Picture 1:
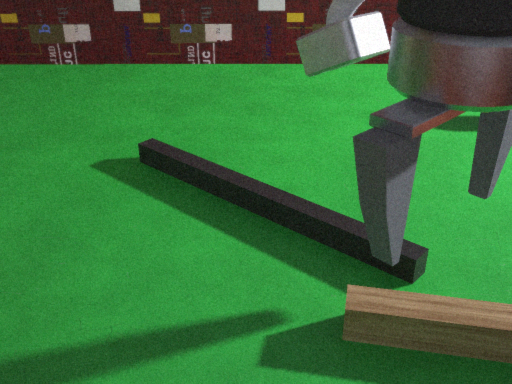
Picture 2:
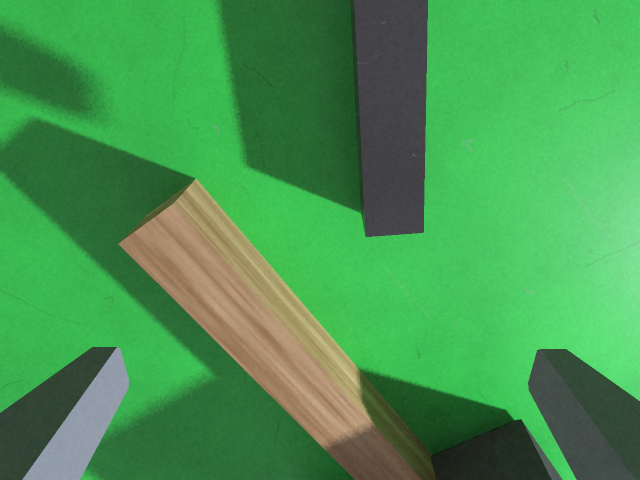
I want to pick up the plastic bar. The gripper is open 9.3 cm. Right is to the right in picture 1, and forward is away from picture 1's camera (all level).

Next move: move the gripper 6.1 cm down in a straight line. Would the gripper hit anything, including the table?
Yes.
